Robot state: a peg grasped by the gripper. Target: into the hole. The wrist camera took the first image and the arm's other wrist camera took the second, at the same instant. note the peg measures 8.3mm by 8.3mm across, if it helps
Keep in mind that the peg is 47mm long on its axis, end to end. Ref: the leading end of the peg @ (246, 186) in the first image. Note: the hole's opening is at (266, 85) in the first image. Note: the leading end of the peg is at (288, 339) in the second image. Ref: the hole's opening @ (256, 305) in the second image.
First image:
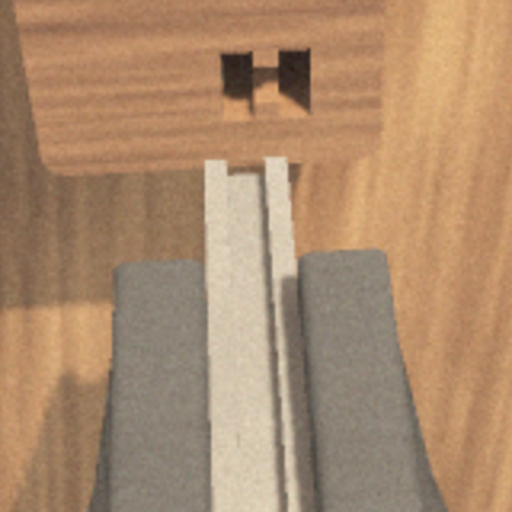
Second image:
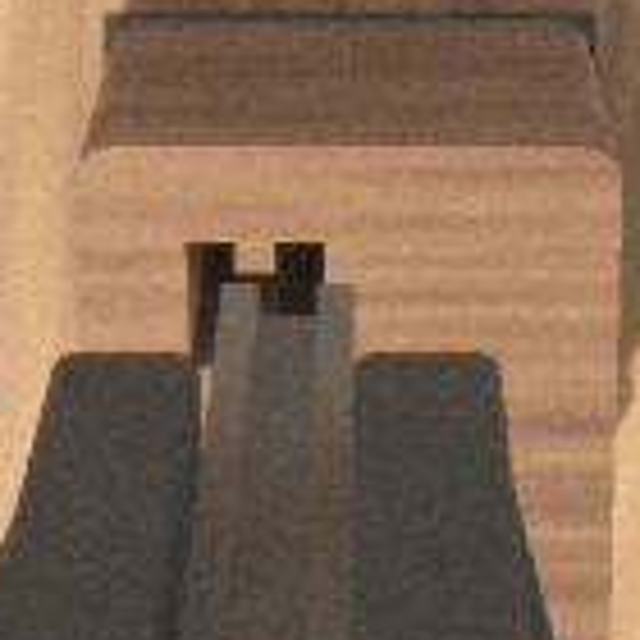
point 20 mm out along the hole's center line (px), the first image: (276, 221)
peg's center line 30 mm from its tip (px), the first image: (259, 420)
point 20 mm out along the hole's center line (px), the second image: (240, 467)
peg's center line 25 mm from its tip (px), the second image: (273, 589)
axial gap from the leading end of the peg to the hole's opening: 11 mm
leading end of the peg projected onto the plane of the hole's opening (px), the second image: (294, 256)
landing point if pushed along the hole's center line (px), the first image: (242, 112)
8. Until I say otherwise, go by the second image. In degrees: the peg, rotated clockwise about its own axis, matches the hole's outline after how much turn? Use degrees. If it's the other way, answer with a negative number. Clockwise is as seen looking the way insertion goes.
0
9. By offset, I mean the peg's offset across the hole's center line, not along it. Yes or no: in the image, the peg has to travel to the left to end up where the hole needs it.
Yes
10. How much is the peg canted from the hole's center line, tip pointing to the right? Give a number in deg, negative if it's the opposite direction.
0
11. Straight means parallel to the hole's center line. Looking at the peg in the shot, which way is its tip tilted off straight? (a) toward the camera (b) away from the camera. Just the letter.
a
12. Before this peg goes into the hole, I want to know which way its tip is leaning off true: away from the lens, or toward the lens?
Toward the lens
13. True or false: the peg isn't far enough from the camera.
True
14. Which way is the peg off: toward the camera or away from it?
Toward the camera, 4 mm.
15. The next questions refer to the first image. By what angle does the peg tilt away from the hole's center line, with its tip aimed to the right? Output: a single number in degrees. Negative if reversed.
0
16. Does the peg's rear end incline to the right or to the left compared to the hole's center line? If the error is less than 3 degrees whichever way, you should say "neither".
neither
